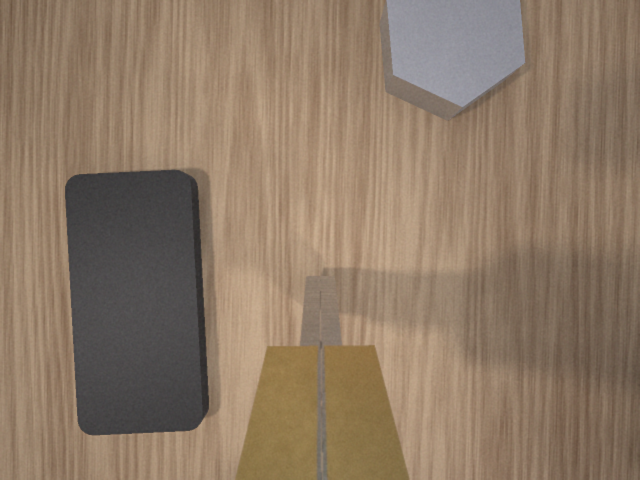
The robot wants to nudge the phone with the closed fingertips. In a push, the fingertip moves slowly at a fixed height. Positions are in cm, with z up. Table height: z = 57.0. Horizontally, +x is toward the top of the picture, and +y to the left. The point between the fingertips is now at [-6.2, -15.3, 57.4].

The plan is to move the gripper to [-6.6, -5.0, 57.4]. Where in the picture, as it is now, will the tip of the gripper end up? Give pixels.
[129, 300]

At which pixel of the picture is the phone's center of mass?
[139, 301]

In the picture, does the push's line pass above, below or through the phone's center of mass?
Through it

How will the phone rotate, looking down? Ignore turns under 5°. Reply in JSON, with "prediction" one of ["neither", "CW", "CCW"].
{"prediction": "neither"}

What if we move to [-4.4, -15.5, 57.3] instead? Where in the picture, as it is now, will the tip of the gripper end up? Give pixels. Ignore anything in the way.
[325, 258]

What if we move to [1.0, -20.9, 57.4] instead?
[426, 157]
